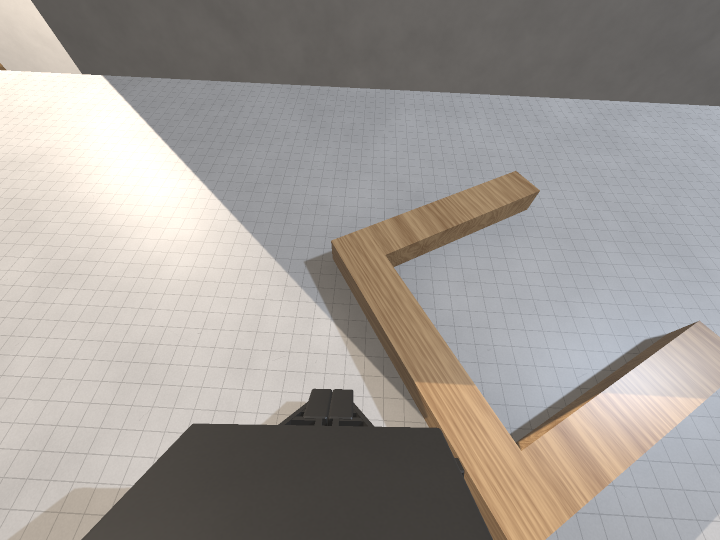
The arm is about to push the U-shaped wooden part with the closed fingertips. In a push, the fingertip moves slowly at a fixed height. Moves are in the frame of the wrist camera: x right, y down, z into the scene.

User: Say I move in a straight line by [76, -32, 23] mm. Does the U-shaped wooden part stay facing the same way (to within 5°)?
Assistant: Yes.
